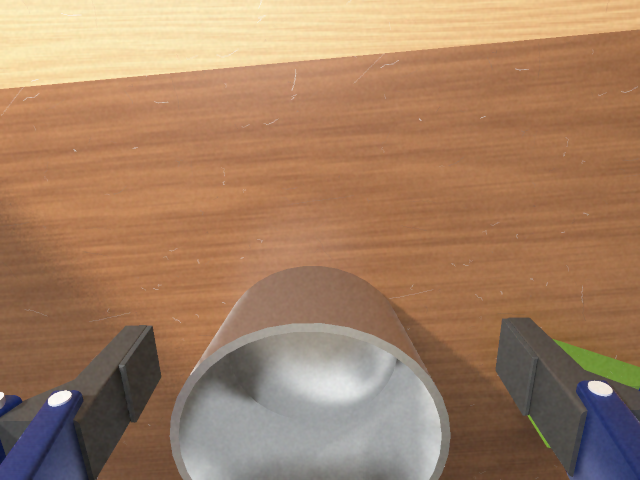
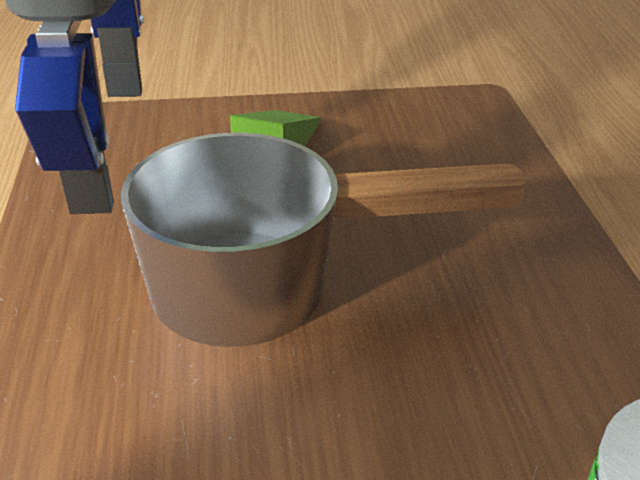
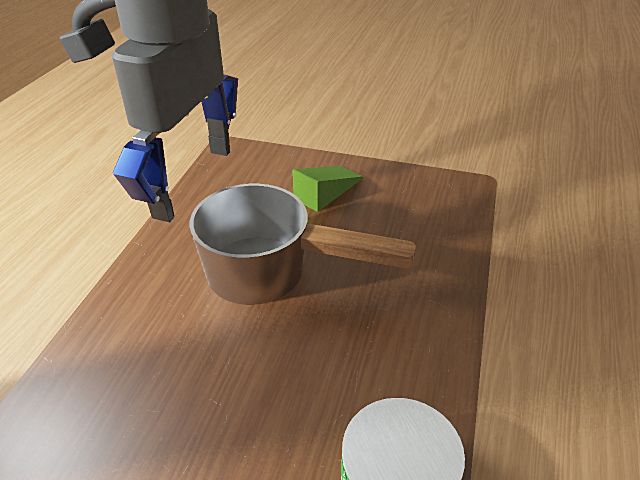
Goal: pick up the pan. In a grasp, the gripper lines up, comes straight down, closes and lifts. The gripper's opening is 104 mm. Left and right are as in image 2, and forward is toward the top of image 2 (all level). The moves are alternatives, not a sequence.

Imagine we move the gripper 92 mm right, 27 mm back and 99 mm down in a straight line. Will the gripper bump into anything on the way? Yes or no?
Yes

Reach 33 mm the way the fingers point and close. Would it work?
No.

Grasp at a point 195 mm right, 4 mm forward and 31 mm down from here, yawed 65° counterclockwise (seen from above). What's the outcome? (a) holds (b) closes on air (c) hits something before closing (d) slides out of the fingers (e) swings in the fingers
c

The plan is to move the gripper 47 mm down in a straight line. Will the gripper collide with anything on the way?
No.

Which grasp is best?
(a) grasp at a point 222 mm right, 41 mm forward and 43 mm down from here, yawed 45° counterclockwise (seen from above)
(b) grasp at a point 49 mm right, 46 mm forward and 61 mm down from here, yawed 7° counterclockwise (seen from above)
(b)

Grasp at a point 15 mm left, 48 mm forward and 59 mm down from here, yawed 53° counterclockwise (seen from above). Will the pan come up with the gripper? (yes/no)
yes

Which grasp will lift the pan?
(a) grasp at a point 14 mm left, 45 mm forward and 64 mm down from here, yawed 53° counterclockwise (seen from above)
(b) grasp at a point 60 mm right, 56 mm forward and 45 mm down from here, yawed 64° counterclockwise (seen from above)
(a)

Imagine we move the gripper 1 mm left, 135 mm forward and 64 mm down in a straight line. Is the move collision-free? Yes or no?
No

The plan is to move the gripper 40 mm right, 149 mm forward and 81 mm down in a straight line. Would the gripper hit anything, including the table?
Yes
